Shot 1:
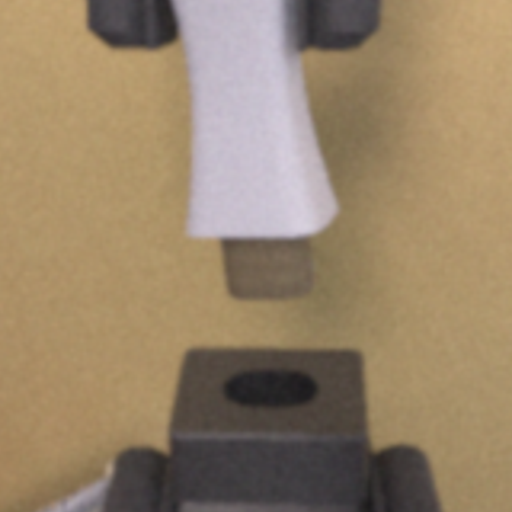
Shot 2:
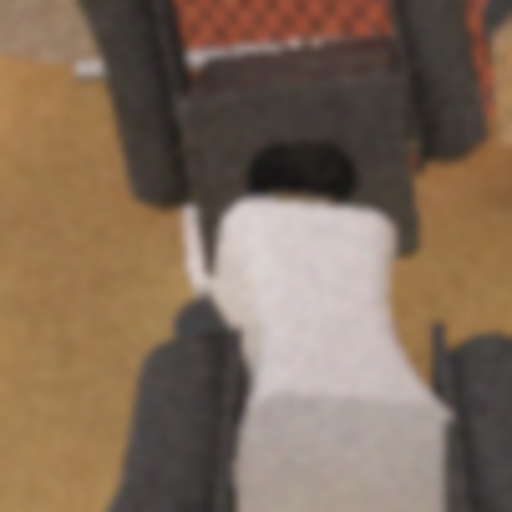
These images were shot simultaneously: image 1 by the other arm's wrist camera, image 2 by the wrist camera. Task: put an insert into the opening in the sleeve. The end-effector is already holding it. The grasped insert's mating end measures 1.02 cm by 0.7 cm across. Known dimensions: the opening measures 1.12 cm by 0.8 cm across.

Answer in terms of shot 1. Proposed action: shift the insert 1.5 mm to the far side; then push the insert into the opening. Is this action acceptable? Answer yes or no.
No. That move goes the wrong way. Swing the insert's back end 6° right and 9° to the near side, pivoting on its tip. Turn it 16° counterclockwise, as seen from its back end. Move the insert 1.5 mm to the near side. Then guide it straight in.
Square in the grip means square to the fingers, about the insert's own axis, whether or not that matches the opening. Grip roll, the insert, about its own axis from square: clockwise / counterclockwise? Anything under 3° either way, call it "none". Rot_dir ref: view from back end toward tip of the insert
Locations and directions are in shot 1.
clockwise
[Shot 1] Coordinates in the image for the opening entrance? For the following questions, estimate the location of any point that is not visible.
[270, 388]
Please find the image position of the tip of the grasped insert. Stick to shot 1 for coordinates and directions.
[271, 290]
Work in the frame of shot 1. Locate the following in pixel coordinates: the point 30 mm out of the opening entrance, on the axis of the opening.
[267, 144]
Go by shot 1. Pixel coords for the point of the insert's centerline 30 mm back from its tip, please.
[239, 21]
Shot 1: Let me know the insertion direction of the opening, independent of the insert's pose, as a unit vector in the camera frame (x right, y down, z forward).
[0.01, 0.90, 0.43]
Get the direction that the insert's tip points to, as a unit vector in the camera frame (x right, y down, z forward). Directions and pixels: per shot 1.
[0.11, 0.95, 0.29]
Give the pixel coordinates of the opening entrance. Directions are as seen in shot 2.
[300, 179]
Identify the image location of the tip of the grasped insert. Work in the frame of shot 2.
[296, 228]
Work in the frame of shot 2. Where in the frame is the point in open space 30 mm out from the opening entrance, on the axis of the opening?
[286, 273]
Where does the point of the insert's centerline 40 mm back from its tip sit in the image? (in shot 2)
[342, 456]
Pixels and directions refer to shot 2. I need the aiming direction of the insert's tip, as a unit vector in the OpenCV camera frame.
[-0.09, -0.30, 0.95]
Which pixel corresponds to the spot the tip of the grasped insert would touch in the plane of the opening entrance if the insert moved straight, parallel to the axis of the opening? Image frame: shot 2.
[301, 193]
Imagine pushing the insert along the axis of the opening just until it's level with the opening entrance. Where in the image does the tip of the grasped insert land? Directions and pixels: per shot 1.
[272, 381]
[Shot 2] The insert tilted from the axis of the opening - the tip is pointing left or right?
left
